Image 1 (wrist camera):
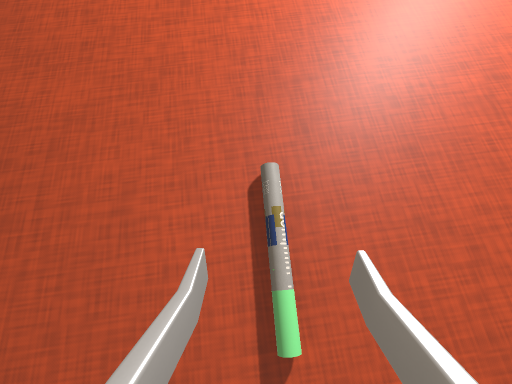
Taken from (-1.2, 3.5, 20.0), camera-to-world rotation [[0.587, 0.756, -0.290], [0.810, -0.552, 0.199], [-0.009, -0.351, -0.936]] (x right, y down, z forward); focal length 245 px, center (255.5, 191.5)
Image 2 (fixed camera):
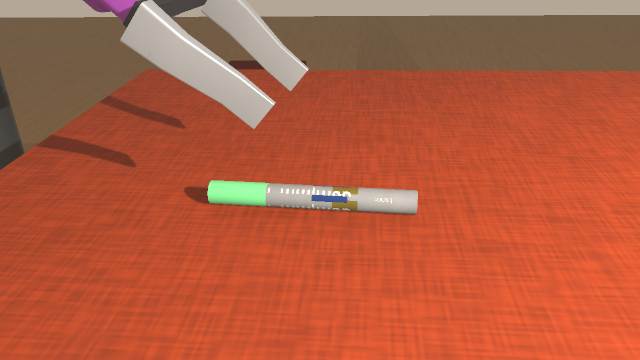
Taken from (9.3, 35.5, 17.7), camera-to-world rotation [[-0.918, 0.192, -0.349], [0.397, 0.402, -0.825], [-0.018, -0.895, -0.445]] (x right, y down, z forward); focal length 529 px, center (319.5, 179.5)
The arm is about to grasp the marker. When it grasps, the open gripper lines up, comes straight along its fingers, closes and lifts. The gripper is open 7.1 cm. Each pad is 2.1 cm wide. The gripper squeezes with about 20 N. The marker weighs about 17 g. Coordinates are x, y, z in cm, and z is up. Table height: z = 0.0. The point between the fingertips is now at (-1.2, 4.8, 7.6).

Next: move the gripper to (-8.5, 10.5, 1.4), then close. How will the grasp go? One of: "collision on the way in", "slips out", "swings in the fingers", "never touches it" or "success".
success

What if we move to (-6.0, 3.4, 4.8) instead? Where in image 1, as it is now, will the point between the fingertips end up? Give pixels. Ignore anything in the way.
(212, 219)

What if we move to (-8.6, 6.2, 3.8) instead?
(228, 173)
